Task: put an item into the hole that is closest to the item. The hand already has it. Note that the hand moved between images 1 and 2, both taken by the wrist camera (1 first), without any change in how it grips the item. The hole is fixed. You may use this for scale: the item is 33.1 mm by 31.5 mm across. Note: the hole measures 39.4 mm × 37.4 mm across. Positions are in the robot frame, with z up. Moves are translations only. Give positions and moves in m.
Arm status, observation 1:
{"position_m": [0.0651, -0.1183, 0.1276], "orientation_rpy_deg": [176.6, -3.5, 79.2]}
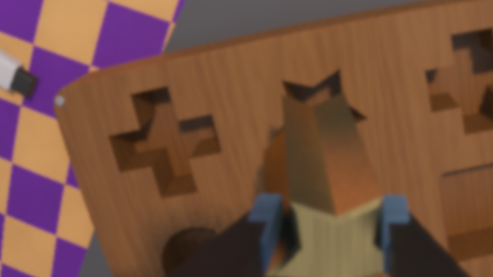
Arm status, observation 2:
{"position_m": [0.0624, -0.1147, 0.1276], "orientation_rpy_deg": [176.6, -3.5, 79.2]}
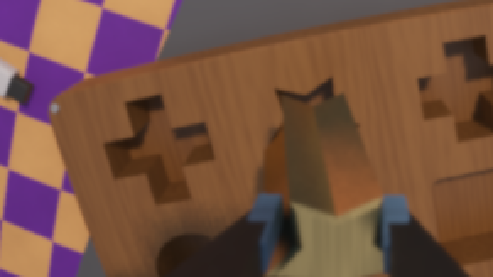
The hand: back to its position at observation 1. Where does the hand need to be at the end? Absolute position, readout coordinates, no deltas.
[0.0651, -0.1183, 0.1276]
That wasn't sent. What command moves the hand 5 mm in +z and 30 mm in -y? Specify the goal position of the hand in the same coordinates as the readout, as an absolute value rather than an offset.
[0.0624, -0.1447, 0.1326]
